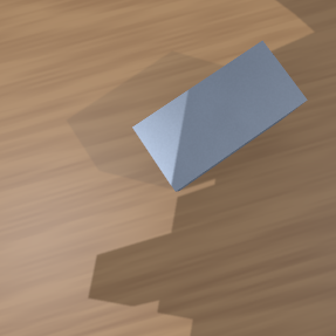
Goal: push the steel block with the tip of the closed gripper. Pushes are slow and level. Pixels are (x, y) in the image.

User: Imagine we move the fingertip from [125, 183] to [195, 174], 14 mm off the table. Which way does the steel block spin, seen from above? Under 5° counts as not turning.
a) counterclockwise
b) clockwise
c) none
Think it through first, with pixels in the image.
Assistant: In the image, it goes mostly right.
The center of mass is at [216, 122].
The push's line passes below the center of mass.
Pushing right, below the center of mass, turns it counterclockwise.
Answer: a
